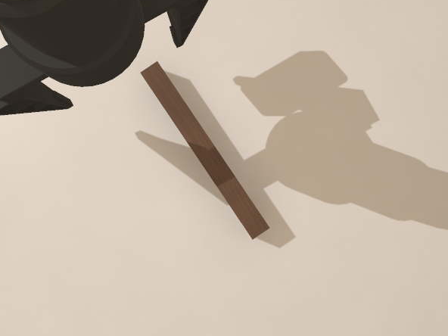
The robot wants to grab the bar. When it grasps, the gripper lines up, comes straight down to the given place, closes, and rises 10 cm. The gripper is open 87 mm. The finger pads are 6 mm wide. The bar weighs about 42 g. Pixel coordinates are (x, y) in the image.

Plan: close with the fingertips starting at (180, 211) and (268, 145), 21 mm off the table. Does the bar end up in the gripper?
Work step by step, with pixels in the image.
Way in: clear.
The fingers overlap it by 5 mm from their tips.
Width at the pads: 16 mm
Once gripped, the pads press on it head-on.
Weight: about 42 g
Center of mass: (205, 151), 28 mm horizontally from the middle of where it's gripped
The pads can hold that.
Answer: Yes
